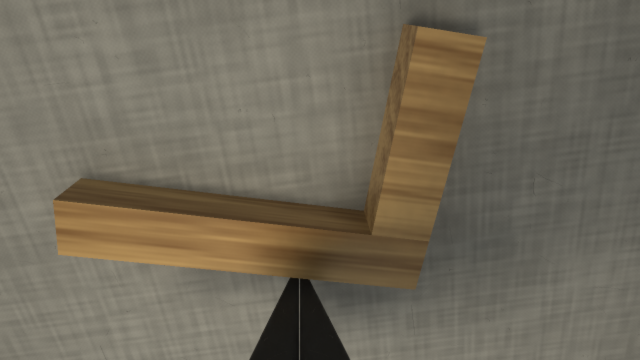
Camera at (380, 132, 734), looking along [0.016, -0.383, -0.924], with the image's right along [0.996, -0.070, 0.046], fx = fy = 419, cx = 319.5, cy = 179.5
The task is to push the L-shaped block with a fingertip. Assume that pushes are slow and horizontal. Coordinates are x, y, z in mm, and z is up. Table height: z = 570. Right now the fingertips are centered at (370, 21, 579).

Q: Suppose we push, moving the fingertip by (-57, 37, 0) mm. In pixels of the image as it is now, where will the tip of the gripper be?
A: (151, 215)

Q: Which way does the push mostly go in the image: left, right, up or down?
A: left

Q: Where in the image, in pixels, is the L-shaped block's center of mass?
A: (305, 201)

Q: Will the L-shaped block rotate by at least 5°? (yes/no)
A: yes
